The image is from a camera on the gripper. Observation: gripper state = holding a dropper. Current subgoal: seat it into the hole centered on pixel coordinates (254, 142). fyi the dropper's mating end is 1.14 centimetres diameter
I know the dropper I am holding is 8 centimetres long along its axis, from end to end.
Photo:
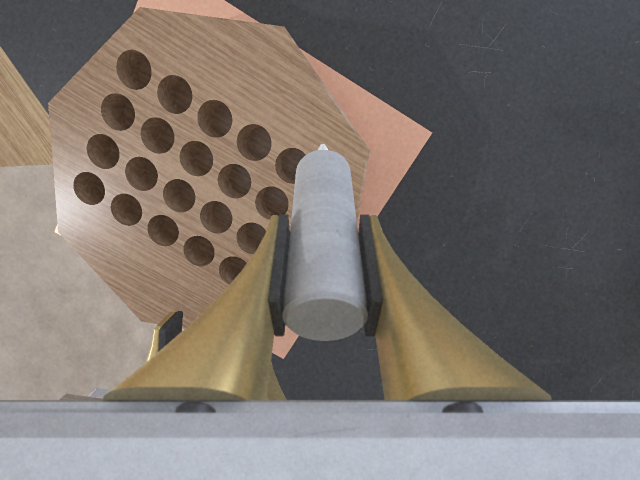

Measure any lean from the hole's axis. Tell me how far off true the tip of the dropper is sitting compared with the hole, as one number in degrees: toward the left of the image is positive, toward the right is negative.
4°
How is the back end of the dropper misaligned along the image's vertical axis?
Tilted down
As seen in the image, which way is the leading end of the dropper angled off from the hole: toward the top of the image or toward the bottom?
top
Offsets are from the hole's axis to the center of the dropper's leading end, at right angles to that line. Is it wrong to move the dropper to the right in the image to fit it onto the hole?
Yes
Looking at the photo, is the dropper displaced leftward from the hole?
No
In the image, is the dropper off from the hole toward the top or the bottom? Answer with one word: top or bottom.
bottom
